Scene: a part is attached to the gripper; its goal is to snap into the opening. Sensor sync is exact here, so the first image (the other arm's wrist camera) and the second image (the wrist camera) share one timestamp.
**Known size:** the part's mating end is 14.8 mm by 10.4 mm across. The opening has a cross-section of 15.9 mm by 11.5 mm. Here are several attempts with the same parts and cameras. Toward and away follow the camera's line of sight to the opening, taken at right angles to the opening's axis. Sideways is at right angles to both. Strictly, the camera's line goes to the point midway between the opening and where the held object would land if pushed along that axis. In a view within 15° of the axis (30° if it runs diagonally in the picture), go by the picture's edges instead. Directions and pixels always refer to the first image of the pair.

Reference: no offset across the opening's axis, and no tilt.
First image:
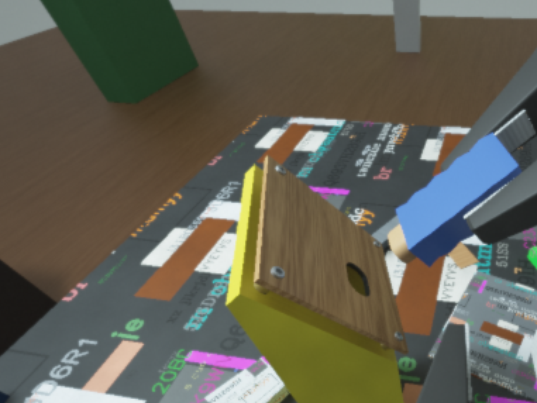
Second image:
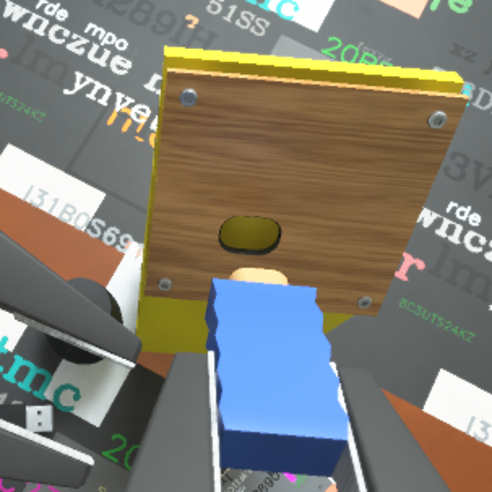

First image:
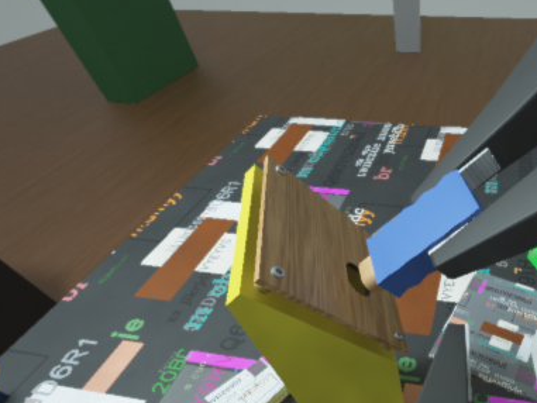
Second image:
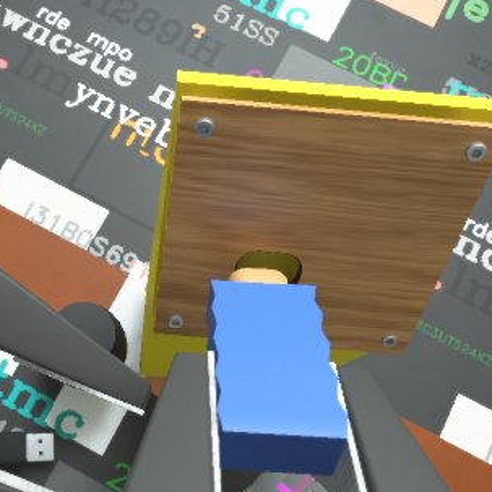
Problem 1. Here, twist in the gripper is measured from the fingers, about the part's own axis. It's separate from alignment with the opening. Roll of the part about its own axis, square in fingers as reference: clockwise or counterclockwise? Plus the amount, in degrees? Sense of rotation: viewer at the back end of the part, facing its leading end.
Counterclockwise, 2.4 degrees
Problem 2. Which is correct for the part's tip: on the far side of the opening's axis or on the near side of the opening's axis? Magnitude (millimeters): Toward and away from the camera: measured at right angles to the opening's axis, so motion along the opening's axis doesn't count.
Near side, 2 mm
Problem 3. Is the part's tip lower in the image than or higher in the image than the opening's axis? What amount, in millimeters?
Lower, 2 mm
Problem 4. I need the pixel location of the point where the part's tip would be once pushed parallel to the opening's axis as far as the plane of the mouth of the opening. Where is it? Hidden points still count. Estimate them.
[360, 285]

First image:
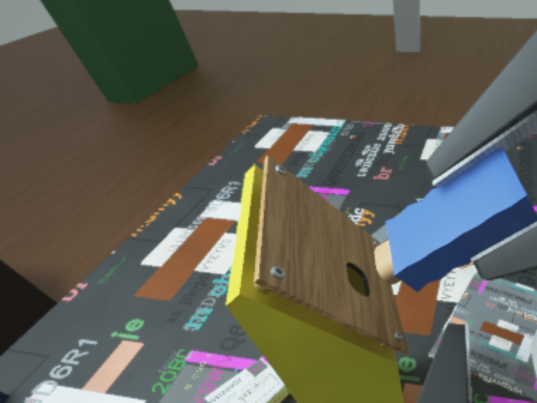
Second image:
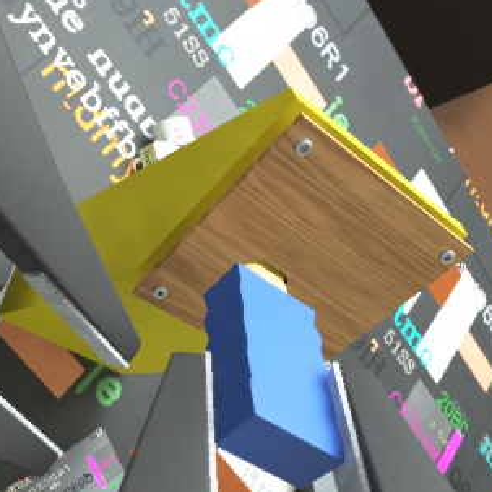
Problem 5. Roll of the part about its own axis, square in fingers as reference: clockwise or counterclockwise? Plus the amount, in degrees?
Clockwise, 31.1 degrees
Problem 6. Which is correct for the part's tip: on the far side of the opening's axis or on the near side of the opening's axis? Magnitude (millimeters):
Near side, 16 mm
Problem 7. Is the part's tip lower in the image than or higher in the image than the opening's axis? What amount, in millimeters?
Lower, 2 mm
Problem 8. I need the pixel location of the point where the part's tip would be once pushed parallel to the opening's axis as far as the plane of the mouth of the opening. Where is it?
[346, 296]

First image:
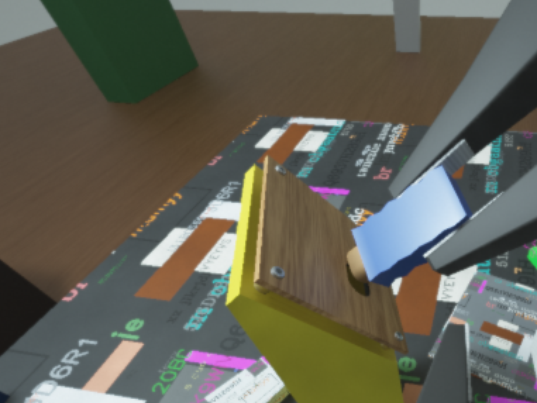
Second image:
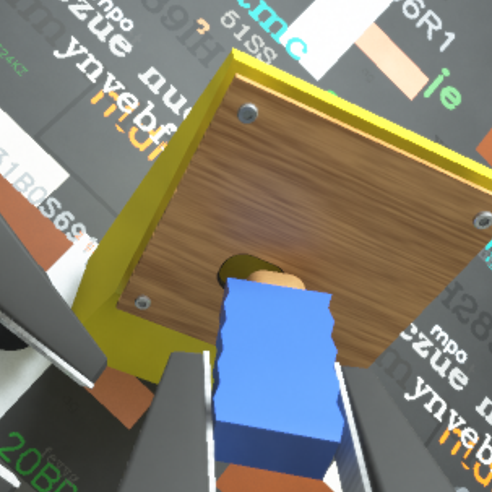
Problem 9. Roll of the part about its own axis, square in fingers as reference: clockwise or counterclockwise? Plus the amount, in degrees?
Clockwise, 0.1 degrees
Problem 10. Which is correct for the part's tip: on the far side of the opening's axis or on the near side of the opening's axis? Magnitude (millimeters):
Far side, 5 mm
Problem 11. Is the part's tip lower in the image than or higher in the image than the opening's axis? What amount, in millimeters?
Higher, 4 mm
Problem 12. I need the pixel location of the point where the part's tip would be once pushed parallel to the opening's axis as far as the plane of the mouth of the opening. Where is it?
[356, 268]
